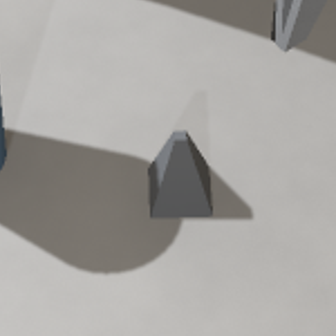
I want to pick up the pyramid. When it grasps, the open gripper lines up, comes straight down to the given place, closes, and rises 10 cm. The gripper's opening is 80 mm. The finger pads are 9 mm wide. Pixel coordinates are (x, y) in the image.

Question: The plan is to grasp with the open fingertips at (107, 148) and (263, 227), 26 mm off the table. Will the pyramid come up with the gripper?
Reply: No
